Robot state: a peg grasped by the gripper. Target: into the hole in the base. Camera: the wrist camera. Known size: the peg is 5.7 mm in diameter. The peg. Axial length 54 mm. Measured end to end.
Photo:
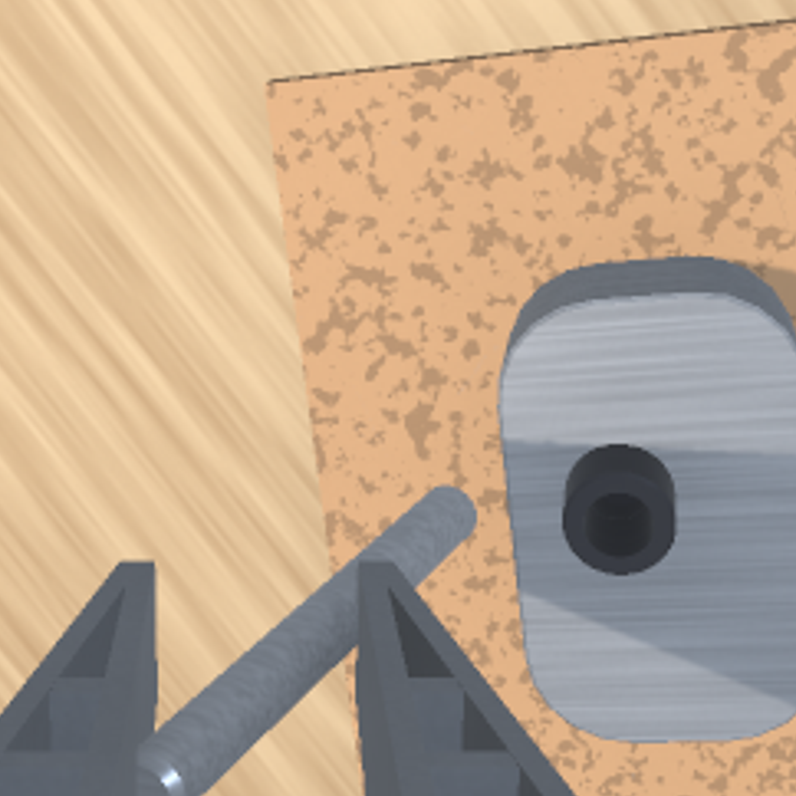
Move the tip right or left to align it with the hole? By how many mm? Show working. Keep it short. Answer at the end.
Tip at (453,509), hole at (618,525)
Gap along the axis ≈ 9.6 mm
Pushed straight in, it lands at (462,474)
Its miss has a component of 161.6 px left
Scale that way ≈ 9.88 px/mm
Offset = 161.6 / 9.88 = 16.4 mm
So: 16.4 mm right

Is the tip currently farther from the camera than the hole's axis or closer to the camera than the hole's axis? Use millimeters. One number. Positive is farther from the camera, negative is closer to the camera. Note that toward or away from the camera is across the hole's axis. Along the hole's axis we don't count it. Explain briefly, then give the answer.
Tip at (453,509), hole at (618,525)
Gap along the axis ≈ 9.6 mm
Pushed straight in, it lands at (462,474)
Its miss has a component of 25.7 px closer to the camera
Scale that way ≈ 9.03 px/mm
Offset = 25.7 / 9.03 = 2.8 mm
So: -2.8

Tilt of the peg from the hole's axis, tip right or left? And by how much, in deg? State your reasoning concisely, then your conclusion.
Tip at (453,509)
50 mm back along its center line: (177,764)
If it were straight, that would be at (379,783)
The difference has a component of 208.9 px left
At about 13.95 px/mm, that's 208.9 / 13.95 = 15.0 mm
Its back end leans asin(15.0 / 50) = 17° that way, so its tip points right
So: 17 deg right

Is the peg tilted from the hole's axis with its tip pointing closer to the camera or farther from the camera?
closer
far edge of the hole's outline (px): (613,556)
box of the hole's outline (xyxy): [583, 493, 654, 557]
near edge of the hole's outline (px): (623,493)
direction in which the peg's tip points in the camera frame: [0.50, -0.28, 0.82]
